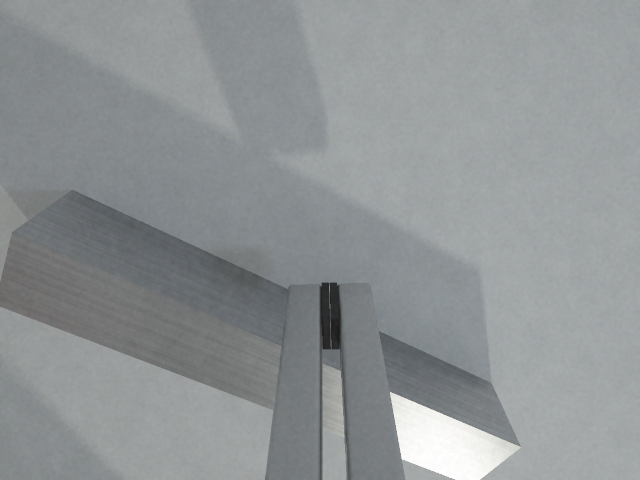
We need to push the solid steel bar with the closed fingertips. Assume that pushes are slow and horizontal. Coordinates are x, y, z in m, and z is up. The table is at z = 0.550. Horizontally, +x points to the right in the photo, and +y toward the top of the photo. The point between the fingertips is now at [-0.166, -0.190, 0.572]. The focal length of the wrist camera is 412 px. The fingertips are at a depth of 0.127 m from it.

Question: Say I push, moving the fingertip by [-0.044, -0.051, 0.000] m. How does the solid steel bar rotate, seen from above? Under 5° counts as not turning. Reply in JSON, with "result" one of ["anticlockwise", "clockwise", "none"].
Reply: {"result": "anticlockwise"}

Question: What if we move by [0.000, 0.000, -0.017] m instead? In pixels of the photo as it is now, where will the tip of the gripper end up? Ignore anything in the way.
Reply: [328, 268]

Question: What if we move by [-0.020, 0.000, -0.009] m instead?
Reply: [268, 280]

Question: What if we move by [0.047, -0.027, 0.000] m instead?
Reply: [467, 362]

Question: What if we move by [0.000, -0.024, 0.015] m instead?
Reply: [329, 390]
